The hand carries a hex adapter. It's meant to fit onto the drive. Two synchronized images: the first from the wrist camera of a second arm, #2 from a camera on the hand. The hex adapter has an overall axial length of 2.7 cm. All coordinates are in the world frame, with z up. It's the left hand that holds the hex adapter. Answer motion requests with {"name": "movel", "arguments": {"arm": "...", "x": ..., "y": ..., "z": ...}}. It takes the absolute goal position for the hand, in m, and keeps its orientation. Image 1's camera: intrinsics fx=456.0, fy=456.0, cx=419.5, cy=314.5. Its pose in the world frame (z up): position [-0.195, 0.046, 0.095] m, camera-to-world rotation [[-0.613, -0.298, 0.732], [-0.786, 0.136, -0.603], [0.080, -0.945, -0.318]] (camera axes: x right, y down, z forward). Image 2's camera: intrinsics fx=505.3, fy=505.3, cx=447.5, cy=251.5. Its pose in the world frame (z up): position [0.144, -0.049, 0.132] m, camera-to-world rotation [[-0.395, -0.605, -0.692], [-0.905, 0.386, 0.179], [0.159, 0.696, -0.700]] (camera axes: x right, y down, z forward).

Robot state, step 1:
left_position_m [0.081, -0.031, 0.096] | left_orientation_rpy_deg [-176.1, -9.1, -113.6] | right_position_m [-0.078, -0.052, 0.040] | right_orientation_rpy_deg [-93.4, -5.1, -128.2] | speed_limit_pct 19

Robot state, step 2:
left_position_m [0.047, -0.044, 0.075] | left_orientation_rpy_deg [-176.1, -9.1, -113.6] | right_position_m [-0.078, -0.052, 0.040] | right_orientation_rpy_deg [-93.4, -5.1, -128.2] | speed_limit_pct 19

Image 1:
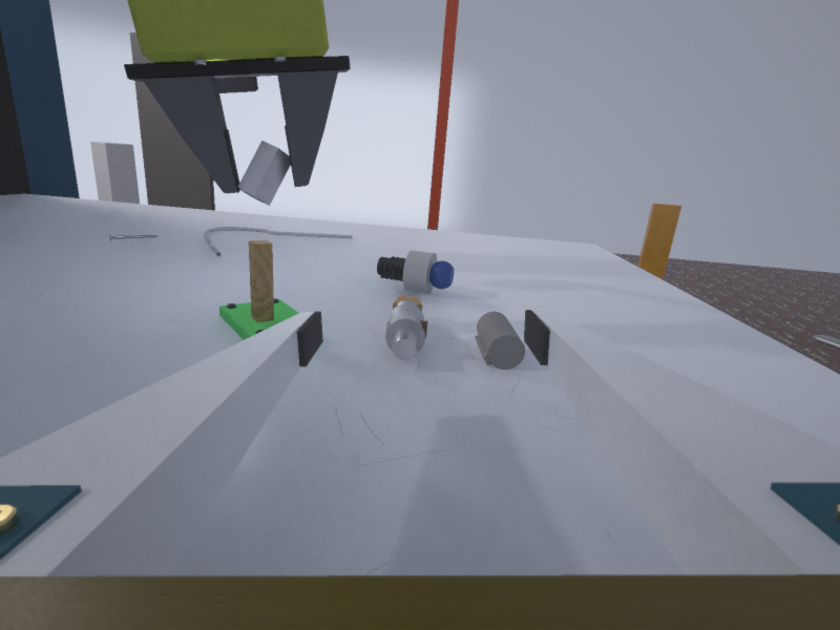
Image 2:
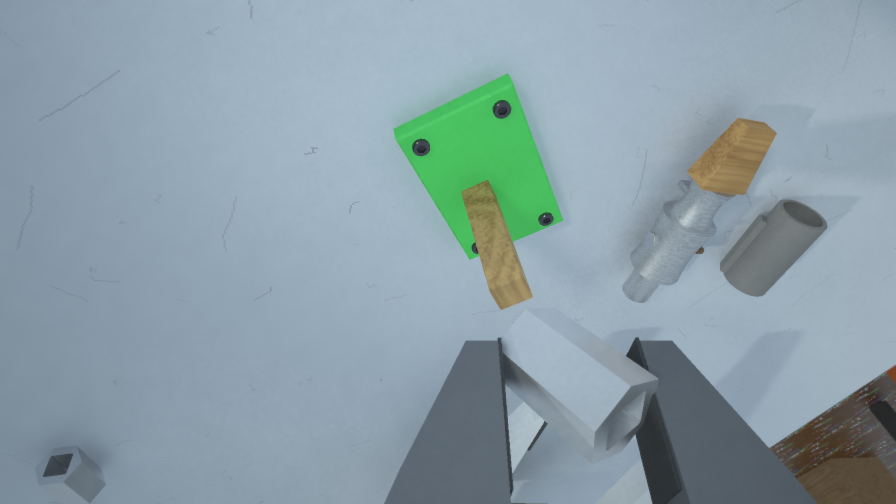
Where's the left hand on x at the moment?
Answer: 0.047 m
